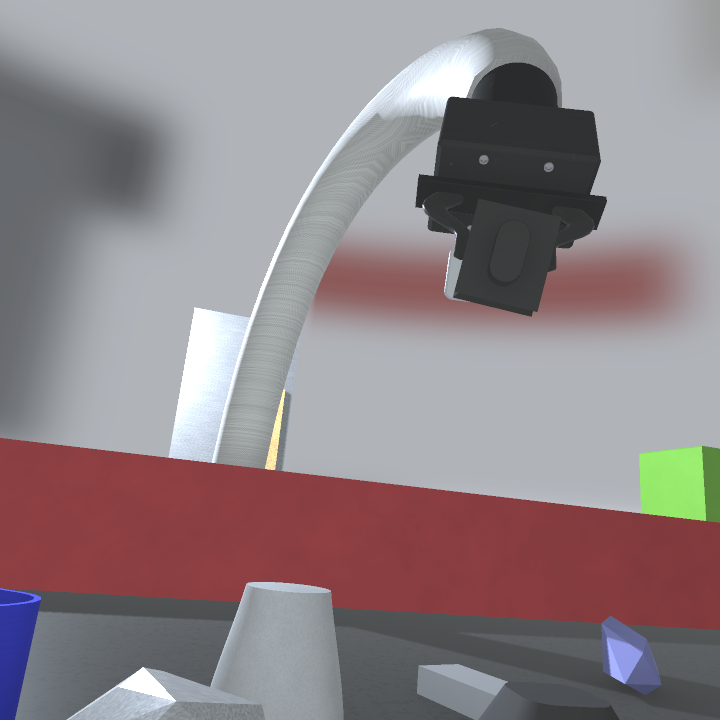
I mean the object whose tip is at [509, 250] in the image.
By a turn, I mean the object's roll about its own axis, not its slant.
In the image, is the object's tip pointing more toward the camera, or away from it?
toward
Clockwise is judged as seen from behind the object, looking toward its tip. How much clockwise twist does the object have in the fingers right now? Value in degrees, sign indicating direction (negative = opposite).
-6
